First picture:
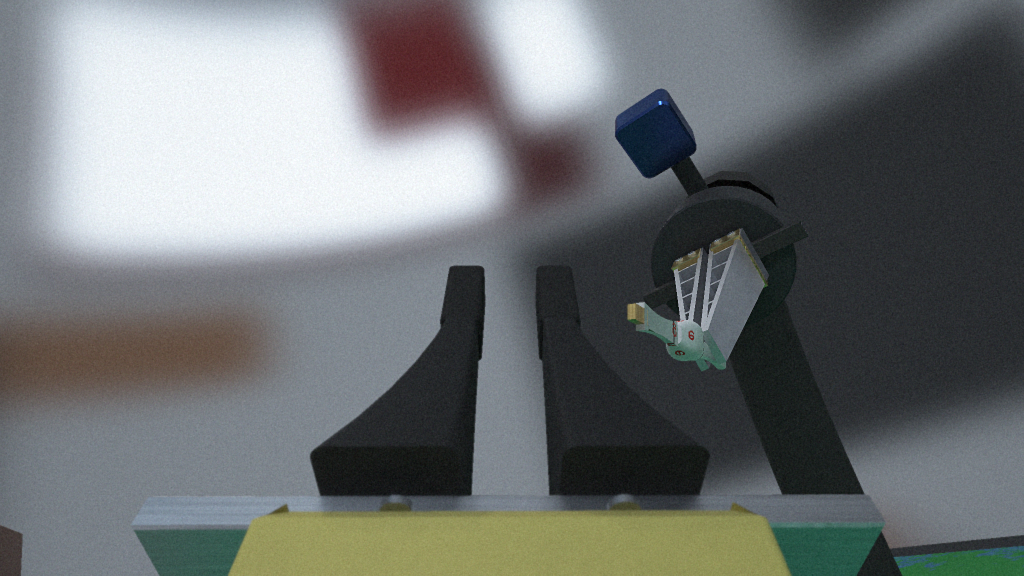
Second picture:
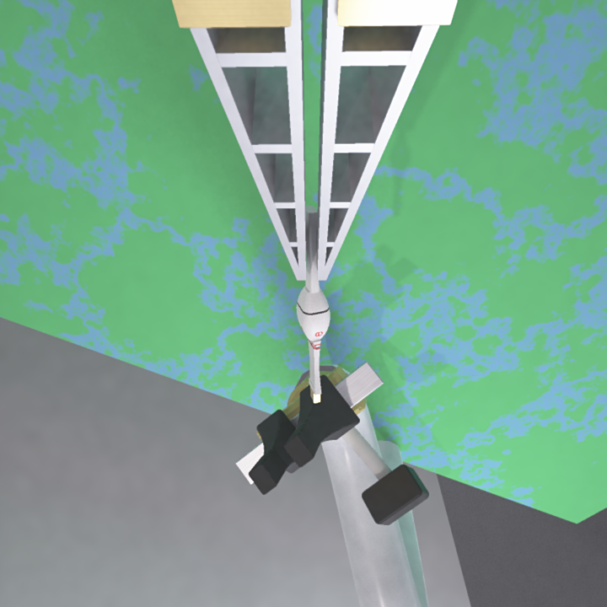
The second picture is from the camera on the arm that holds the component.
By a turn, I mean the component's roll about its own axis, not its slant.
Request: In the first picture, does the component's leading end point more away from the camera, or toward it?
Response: toward
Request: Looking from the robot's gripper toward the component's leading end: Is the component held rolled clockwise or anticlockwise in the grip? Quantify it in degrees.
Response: anticlockwise, 19°
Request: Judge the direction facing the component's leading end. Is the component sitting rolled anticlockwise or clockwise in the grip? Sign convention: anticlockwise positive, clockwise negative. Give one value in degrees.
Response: -19
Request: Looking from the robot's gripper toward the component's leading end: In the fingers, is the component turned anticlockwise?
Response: yes
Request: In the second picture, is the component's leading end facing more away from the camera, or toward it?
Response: away
